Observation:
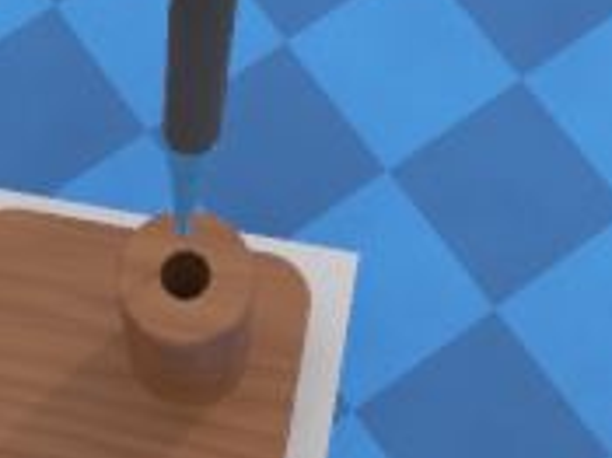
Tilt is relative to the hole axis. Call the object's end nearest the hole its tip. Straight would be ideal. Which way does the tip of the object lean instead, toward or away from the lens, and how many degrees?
Toward the lens, 2°
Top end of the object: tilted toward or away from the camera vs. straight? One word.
away
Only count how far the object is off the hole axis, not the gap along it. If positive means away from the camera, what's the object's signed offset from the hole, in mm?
+3.5 mm
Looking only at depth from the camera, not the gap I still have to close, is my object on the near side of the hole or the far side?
It's on the far side.
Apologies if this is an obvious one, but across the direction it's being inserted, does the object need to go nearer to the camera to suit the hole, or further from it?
nearer
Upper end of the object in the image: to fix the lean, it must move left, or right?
left
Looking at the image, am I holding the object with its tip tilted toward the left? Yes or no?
Yes
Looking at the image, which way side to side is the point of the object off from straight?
Left
